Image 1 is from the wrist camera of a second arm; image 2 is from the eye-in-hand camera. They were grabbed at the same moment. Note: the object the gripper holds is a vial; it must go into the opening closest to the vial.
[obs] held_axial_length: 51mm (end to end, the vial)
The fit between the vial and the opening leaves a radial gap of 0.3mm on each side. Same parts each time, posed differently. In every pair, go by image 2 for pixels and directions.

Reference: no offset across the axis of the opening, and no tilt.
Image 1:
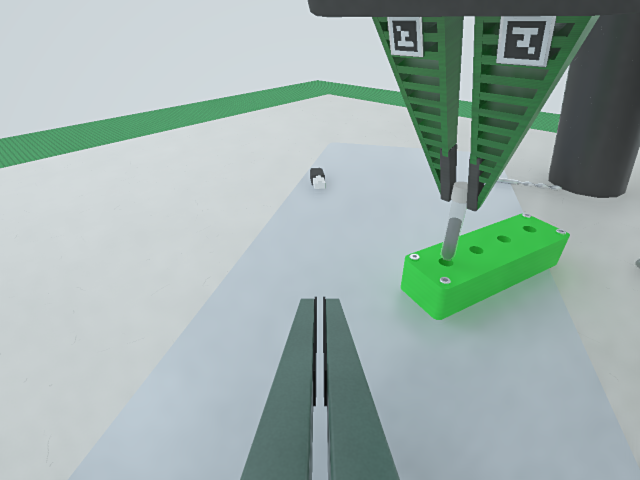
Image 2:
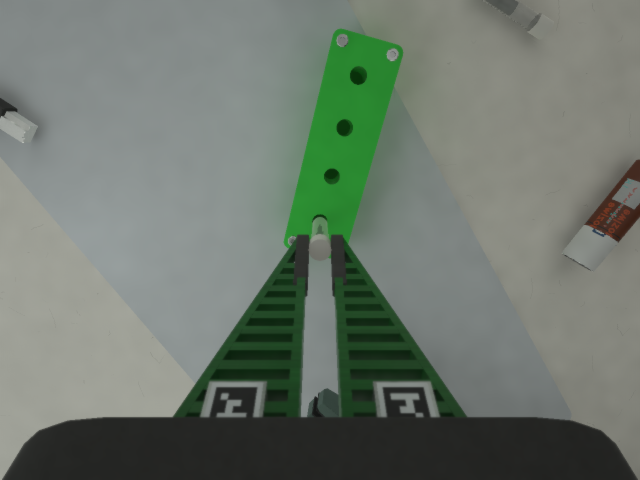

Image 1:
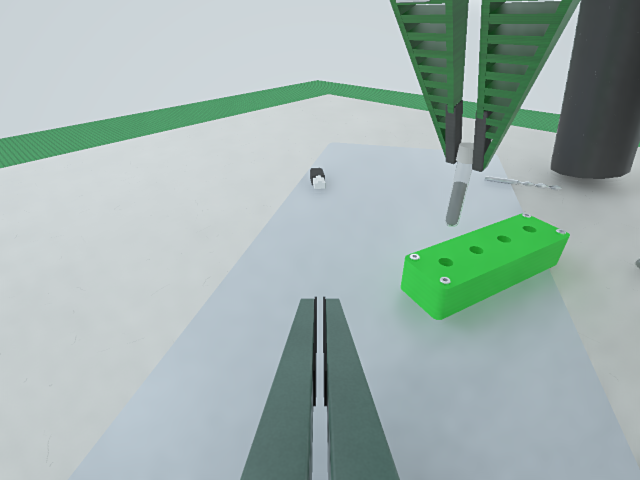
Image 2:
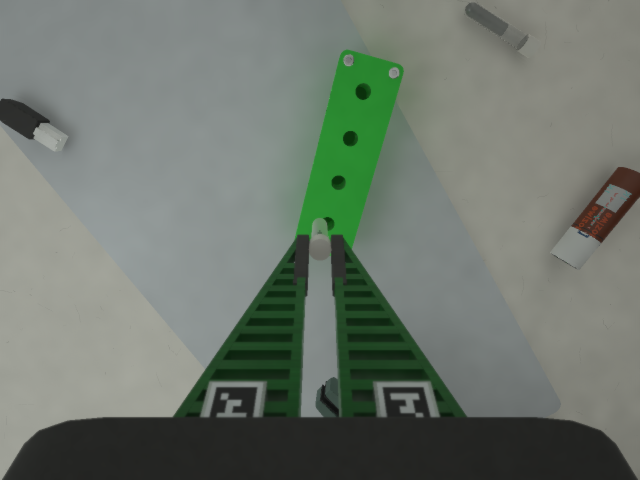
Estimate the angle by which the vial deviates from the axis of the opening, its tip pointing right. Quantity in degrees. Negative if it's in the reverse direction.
0
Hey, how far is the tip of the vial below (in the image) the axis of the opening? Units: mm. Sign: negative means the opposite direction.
-5.9
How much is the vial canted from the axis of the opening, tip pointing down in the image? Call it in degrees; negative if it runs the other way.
1
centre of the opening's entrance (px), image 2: x=327, y=224

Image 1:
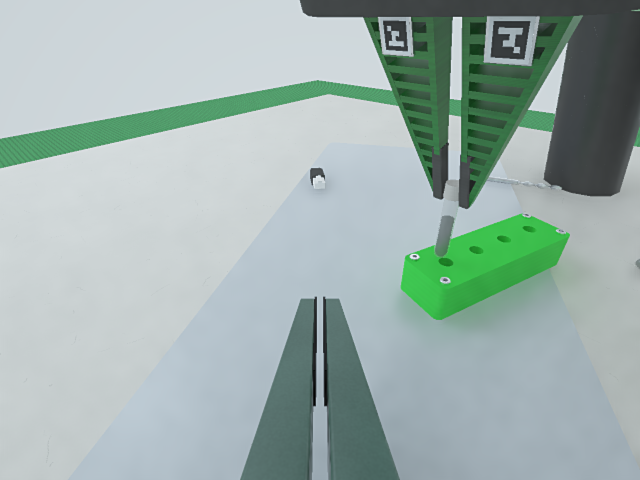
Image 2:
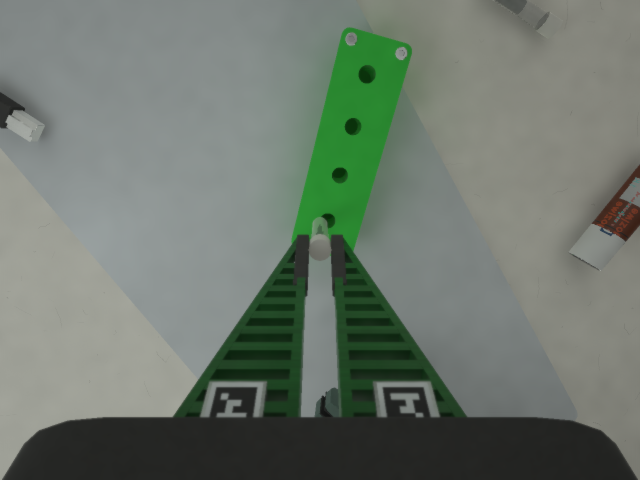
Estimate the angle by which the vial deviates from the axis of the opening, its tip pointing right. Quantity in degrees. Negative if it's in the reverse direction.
0
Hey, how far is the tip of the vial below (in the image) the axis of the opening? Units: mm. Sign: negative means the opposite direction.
0.6
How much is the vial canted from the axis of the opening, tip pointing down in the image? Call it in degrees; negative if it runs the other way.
0
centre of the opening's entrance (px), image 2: x=327, y=220

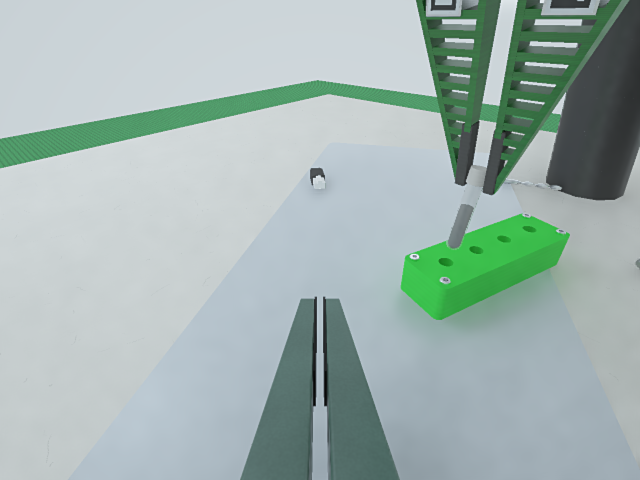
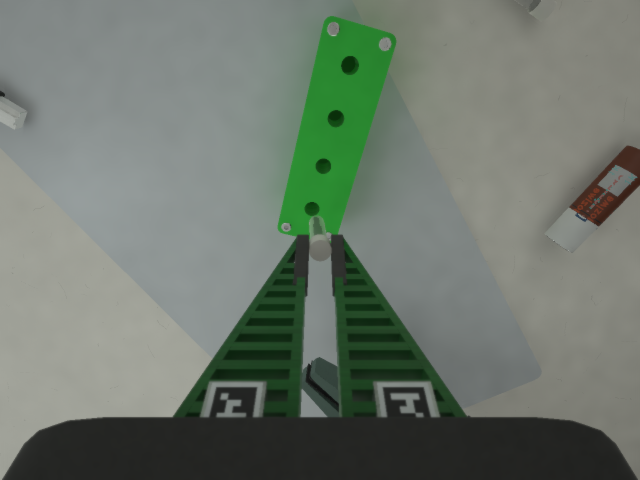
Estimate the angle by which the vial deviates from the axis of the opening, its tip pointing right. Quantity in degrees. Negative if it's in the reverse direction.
-2
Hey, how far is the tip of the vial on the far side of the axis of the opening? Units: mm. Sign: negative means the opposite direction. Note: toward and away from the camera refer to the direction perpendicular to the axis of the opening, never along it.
2.2
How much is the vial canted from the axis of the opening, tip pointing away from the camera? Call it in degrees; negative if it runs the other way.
8
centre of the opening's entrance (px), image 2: x=312, y=209

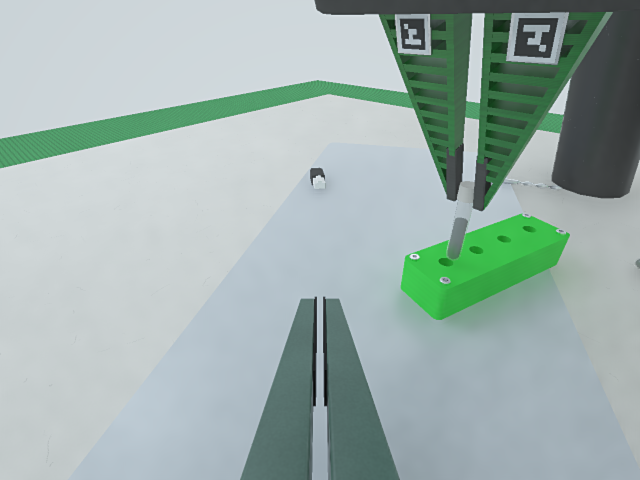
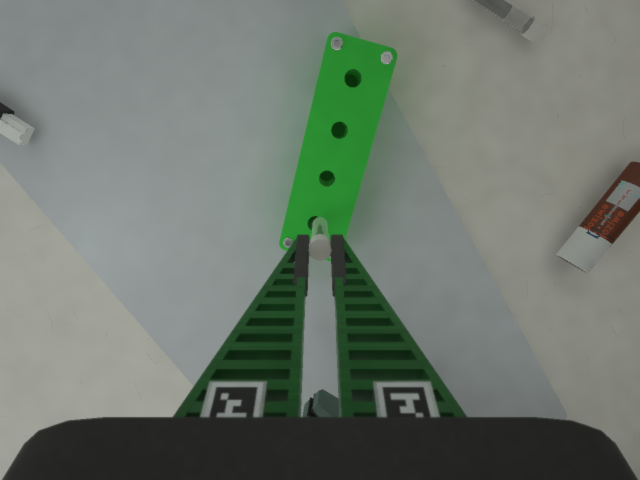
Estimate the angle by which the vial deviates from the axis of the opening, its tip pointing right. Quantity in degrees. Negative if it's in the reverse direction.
0
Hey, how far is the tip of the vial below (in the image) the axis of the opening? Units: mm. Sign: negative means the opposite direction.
-1.3
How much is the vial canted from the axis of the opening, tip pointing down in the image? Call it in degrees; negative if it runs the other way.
0
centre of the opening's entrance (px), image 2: x=315, y=223

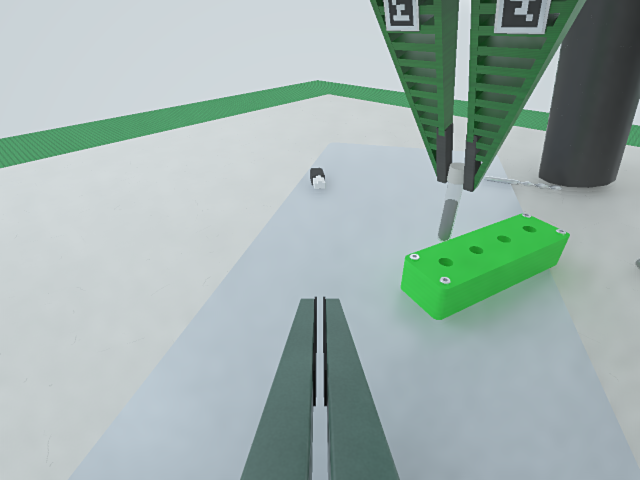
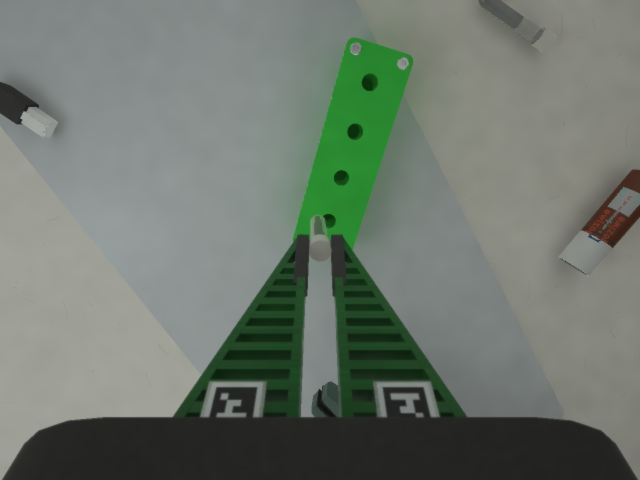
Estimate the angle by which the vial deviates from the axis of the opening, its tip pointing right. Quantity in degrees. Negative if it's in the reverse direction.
-2
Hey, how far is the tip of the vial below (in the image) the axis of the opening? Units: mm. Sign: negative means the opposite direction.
-3.5
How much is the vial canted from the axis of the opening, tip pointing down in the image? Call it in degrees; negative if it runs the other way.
-2
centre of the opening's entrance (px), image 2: x=328, y=221
